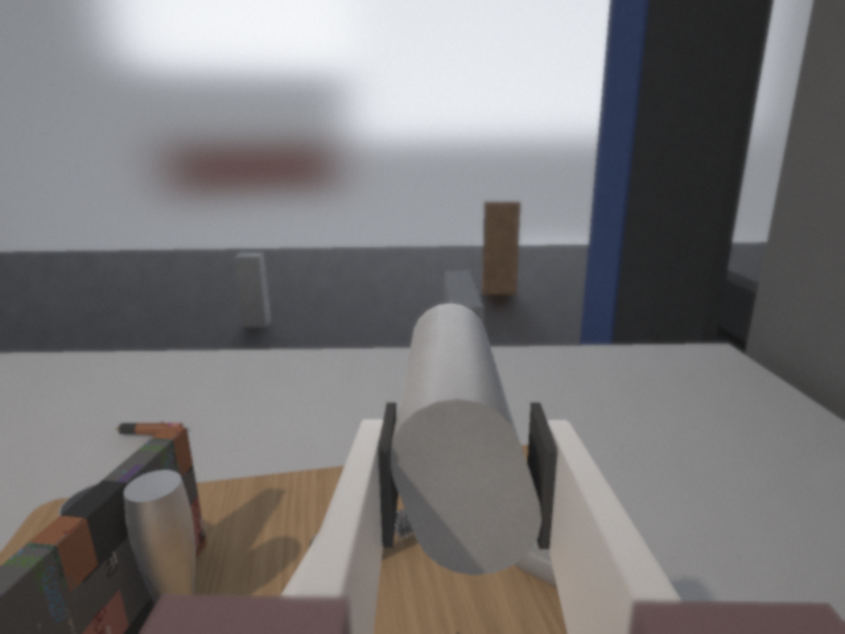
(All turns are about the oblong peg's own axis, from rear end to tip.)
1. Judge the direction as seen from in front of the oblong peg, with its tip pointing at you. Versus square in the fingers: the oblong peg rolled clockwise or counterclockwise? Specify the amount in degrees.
Clockwise, 18 degrees
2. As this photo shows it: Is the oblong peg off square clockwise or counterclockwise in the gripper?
Counterclockwise
